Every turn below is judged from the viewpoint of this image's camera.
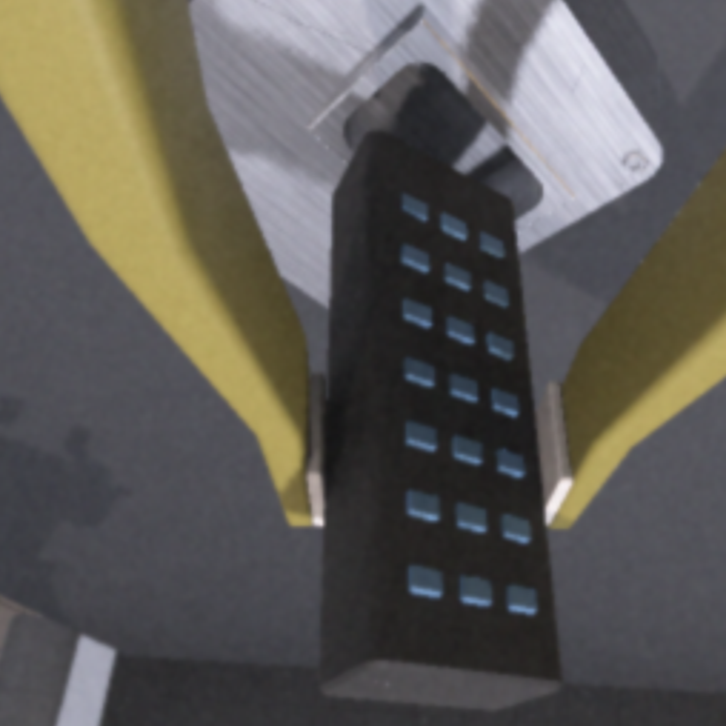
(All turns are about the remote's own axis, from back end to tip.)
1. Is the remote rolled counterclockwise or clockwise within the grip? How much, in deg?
clockwise, 26°

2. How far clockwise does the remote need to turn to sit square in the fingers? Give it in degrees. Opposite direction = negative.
-26
